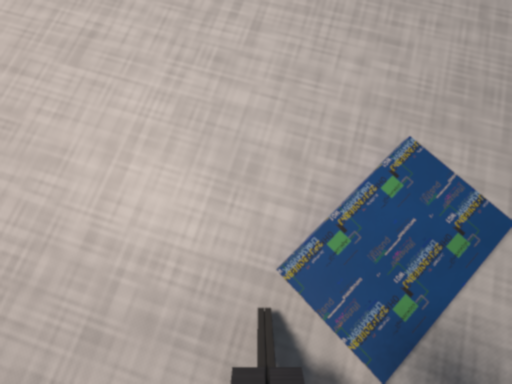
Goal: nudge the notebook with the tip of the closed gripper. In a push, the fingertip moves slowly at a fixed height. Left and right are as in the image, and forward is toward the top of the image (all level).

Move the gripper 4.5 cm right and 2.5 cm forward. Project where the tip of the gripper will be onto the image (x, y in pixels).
(331, 281)

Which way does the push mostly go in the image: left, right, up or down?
right

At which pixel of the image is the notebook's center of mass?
(393, 246)

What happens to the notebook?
It slides along with almost no turn.
